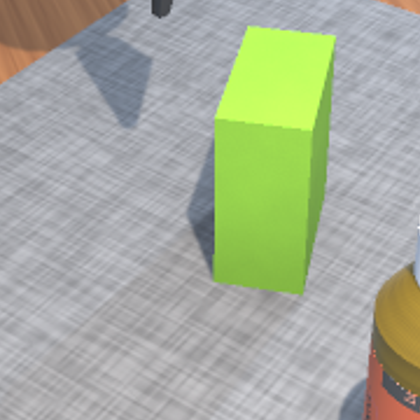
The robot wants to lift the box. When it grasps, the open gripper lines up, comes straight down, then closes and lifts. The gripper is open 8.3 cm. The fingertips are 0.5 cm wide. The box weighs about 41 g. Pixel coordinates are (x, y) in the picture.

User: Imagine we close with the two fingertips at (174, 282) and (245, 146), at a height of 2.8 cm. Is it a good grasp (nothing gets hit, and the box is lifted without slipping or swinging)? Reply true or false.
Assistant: false
